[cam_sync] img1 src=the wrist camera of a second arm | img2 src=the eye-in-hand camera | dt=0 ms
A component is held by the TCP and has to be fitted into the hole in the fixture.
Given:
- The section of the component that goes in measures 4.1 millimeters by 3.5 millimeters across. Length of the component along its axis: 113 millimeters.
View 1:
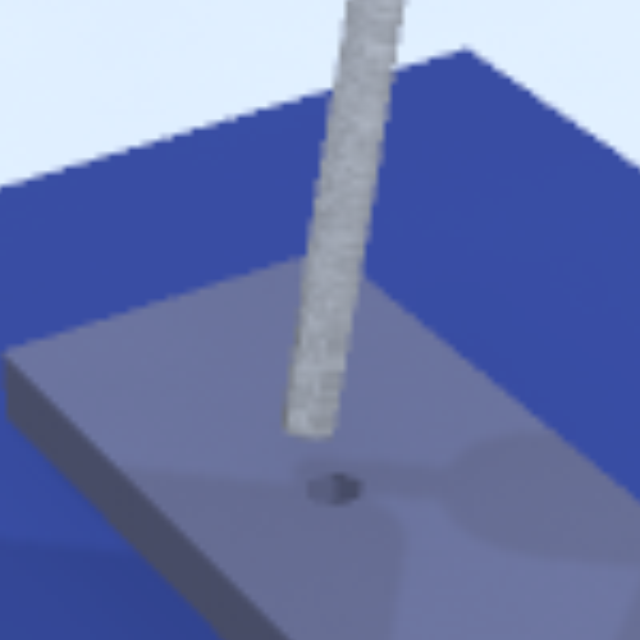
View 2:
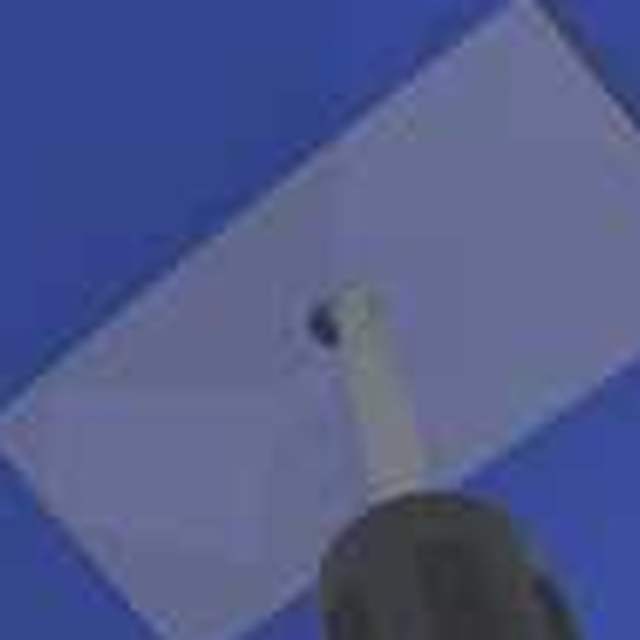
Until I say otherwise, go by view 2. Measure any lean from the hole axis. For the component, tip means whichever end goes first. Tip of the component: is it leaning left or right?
Left.
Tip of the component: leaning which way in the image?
Left
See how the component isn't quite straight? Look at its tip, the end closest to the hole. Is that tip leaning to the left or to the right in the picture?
Left
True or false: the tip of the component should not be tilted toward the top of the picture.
True
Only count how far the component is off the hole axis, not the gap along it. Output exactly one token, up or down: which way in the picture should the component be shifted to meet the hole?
down
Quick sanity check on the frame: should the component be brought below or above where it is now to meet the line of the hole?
Below
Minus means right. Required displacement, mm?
3 mm
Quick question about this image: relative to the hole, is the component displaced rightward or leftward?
It's displaced rightward.
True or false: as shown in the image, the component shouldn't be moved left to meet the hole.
False
